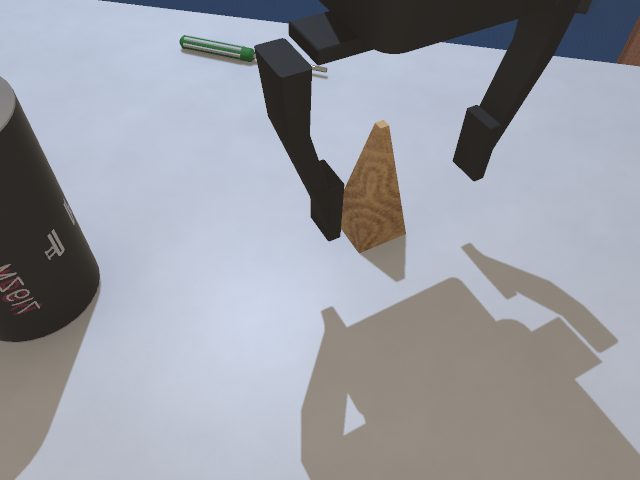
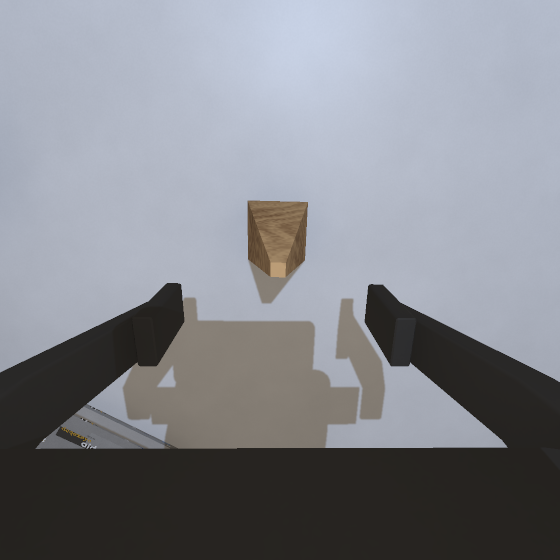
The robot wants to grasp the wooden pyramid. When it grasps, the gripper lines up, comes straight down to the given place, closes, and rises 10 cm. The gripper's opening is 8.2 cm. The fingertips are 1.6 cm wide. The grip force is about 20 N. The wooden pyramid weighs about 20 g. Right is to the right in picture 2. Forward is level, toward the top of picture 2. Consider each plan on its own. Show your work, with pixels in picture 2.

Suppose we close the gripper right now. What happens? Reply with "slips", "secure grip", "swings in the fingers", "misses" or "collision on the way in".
Open fingertips: (183, 303) and (365, 303)
Their height above the table: 4.7 cm
Way in: clear.
Between the pads: nothing. They close 0.8 cm to the side of it.
Answer: misses

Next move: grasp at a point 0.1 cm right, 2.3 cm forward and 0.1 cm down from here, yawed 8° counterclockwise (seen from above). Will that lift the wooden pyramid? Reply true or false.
Open fingertips: (182, 264) and (371, 240)
Their height above the table: 4.6 cm
Way in: clear.
The fingers overlap it by 3.1 cm from their tips.
Width at the pads: 1.7 cm
Once gripped, the pads press on it about 10° from head-on.
Weight: about 20 g
Center of mass: (277, 239), 0.1 cm horizontally from the middle of where it's gripped
The pads can hold that.
Answer: true

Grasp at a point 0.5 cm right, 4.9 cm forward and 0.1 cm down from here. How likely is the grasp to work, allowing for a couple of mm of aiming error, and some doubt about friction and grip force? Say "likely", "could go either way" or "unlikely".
Open fingertips: (184, 189) and (387, 191)
Their height above the table: 4.6 cm
Way in: clear.
Between the pads: nothing. They close 0.8 cm to the side of it.
Answer: unlikely
